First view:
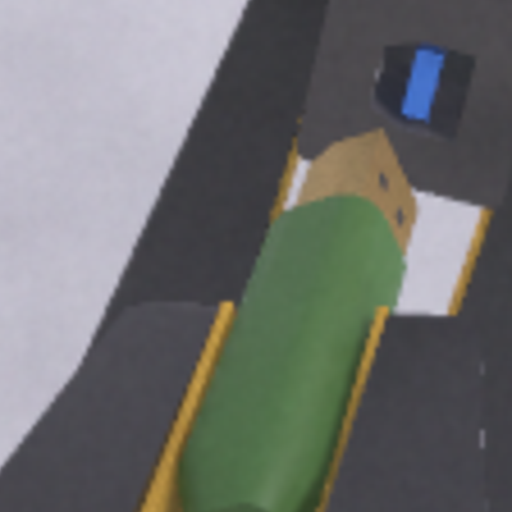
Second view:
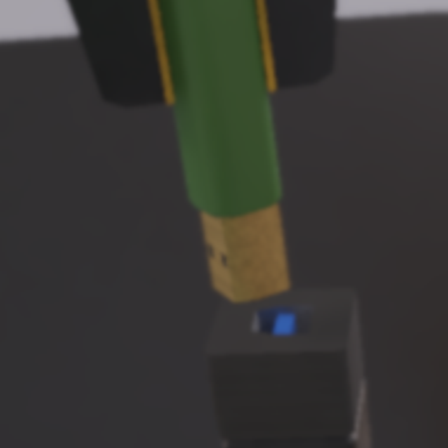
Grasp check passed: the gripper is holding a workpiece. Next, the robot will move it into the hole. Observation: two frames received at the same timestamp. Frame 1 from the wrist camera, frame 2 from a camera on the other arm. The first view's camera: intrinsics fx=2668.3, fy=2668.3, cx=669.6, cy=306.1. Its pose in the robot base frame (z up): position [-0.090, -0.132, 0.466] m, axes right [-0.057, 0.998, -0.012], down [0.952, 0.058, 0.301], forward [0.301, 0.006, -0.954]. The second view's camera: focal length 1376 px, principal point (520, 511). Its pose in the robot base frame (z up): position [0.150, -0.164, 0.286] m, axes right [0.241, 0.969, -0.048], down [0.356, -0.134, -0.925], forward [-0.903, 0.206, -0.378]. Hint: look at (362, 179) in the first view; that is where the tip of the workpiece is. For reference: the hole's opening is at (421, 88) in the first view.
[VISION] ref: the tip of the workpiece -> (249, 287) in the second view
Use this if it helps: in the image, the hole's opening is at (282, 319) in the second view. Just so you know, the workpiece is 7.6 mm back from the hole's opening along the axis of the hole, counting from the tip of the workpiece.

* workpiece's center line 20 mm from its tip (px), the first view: (321, 299)
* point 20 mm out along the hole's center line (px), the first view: (389, 193)
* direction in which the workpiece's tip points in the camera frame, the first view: [0.06, -0.51, 0.86]
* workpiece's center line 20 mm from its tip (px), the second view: (226, 138)
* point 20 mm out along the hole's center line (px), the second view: (264, 178)
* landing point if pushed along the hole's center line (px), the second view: (257, 340)
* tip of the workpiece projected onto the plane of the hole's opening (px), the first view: (375, 140)
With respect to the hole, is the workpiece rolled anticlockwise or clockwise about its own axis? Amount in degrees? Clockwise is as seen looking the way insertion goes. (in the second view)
anticlockwise, 36°
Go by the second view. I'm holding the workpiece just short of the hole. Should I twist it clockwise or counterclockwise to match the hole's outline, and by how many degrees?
Clockwise, 36 degrees.
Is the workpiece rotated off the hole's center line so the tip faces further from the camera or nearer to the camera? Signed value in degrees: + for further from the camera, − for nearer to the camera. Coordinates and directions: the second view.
2
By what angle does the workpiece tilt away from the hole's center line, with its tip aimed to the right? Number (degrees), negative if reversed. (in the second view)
1
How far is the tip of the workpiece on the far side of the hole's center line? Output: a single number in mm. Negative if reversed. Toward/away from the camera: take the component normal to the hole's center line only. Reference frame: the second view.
-5.4
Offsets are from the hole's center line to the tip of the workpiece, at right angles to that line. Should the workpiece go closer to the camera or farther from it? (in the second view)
Farther
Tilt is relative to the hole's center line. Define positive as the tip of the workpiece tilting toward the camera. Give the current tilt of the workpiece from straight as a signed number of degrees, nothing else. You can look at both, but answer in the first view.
2
